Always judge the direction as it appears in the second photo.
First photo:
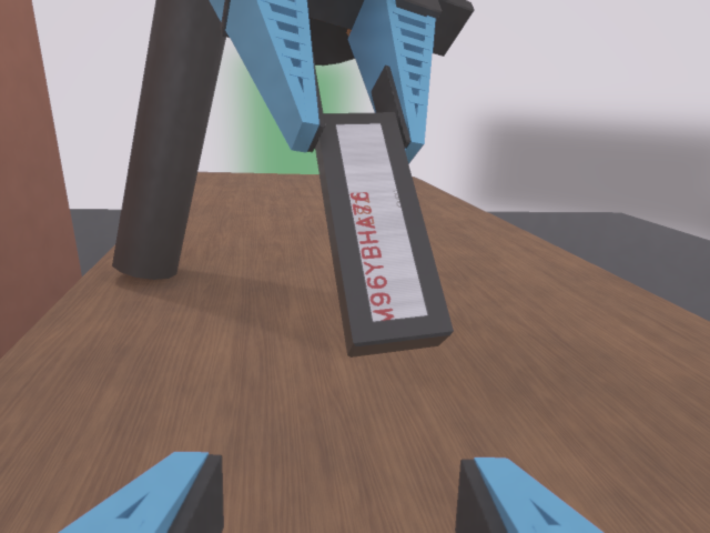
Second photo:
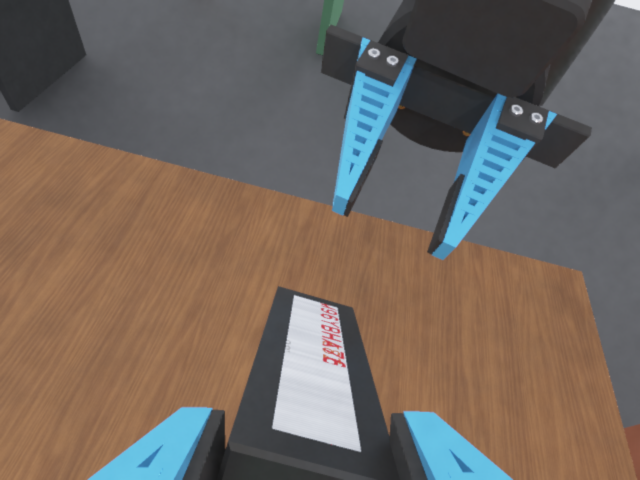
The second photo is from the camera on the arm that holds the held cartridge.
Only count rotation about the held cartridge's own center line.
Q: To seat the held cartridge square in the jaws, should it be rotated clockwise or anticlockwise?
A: Anticlockwise

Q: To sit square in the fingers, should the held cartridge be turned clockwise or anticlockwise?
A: Anticlockwise
